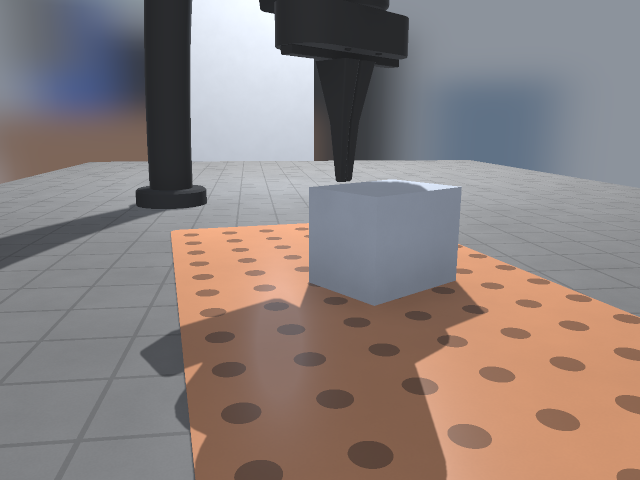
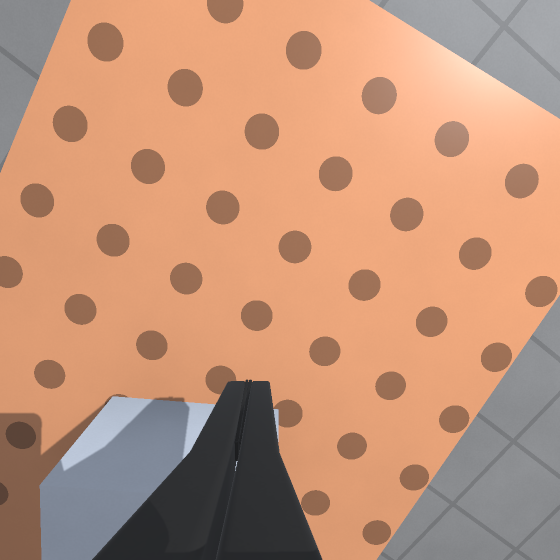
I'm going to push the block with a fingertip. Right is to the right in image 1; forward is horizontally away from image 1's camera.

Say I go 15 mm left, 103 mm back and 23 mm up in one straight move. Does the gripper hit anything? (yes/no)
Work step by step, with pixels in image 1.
Path of the gripper's tip: (343, 181) to (327, 160)
Height above the table: 59 mm to 82 mm
Nothing is in the way.
Answer: no
